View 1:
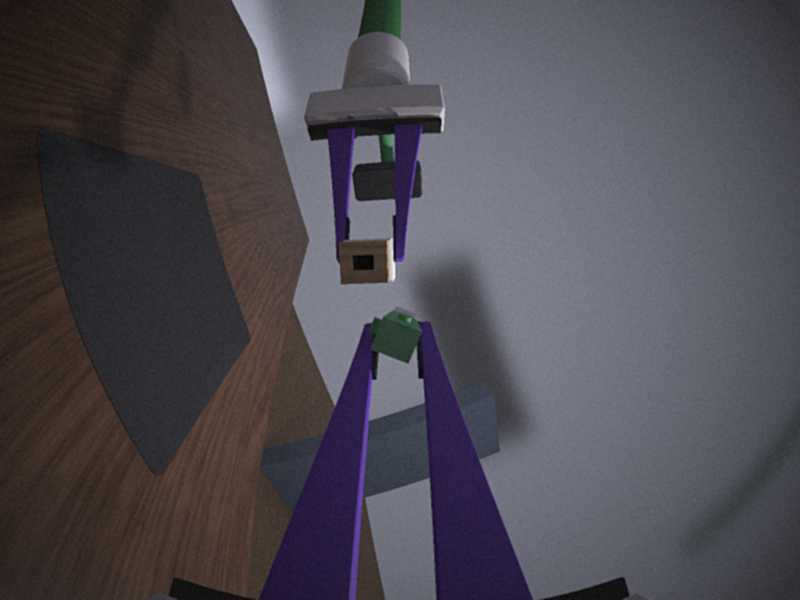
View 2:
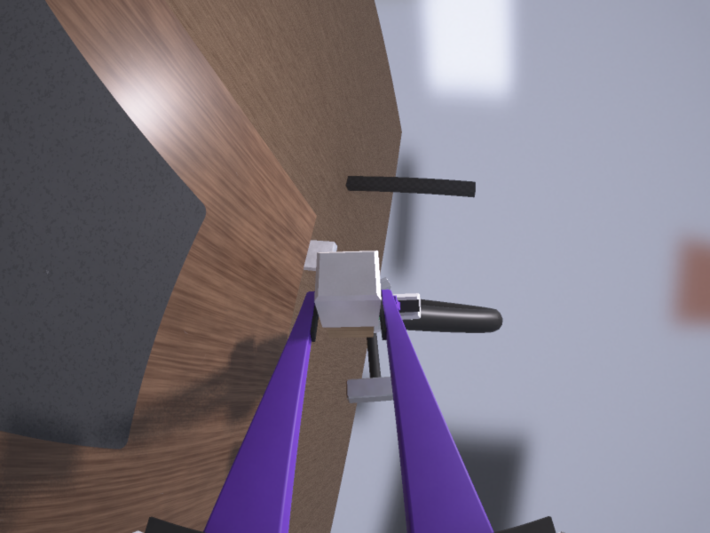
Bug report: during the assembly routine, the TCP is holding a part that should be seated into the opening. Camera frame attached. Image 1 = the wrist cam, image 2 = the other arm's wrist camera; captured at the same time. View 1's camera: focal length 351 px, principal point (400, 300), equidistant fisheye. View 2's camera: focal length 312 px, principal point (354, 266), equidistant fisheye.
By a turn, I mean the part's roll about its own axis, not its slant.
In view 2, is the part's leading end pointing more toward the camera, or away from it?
Toward
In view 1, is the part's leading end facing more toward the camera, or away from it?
Away
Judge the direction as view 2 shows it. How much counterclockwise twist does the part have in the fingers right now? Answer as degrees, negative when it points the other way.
+23
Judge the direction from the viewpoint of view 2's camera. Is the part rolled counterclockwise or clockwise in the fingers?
Counterclockwise
